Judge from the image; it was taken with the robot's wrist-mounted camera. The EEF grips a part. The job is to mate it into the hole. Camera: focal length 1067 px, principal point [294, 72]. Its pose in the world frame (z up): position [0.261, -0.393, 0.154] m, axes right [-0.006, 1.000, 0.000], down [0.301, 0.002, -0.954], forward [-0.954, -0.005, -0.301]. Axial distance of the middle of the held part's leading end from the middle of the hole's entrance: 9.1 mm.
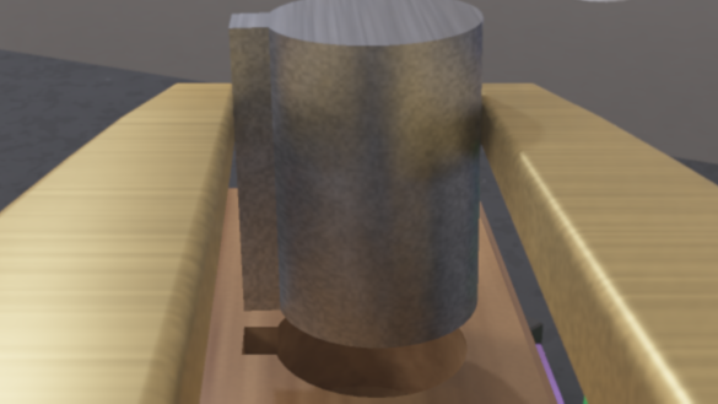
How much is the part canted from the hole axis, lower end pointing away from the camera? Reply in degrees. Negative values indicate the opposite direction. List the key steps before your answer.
Lower end at [376, 294]
30 mm back along its center line: [373, 57]
If it were straight, that would be at [382, 58]
The difference has a component of 0.3 px away from the camera
At about 2.53 px/mm, that's 0.3 / 2.53 = 0.1 mm
Its rear end leans asin(0.1 / 30) = 0° that way
Answer: 0

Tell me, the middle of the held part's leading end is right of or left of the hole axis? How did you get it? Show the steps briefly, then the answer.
Lower end at [376, 294], hole at [369, 340]
Gap along the axis ≈ 9.1 mm
Pushed straight in, it lands at [375, 359]
Its miss has a component of 5.8 px right
Scale that way ≈ 7.94 px/mm
Offset = 5.8 / 7.94 = 0.7 mm
Answer: Right

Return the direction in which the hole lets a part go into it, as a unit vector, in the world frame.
[0.00, 0.00, -1.00]

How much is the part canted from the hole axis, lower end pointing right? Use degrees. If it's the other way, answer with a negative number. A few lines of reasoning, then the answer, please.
Lower end at [376, 294]
30 mm back along its center line: [373, 57]
If it were straight, that would be at [382, 58]
The difference has a component of 9.1 px left
At about 8.84 px/mm, that's 9.1 / 8.84 = 1.0 mm
Its rear end leans asin(1.0 / 30) = 2° that way, so its lower end points right
Answer: 2

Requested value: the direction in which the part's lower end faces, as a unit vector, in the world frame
[0.01, 0.03, -1.00]

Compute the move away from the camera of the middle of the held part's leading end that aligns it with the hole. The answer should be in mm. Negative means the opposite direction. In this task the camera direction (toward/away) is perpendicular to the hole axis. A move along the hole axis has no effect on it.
4.2

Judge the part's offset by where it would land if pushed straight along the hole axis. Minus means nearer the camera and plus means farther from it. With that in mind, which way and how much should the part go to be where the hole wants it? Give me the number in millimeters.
+4.2 mm

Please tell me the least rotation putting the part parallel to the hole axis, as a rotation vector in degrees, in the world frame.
[-2, 0, 0]

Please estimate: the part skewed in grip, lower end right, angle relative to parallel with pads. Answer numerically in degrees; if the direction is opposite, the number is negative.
2

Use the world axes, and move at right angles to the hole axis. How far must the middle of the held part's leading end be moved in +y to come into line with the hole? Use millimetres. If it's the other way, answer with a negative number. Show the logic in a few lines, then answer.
Move right ≈ -0.7 mm, along [0.08, 1.00, 0.00]
Move away from the camera ≈ 4.2 mm, along [-1.00, 0.08, 0.00]
y: -0.7 × 1.0 + 4.2 × 0.08 = -0.4 mm
Answer: -0.4
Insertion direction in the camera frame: [0.00, 0.95, 0.30]
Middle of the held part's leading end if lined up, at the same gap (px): [371, 277]
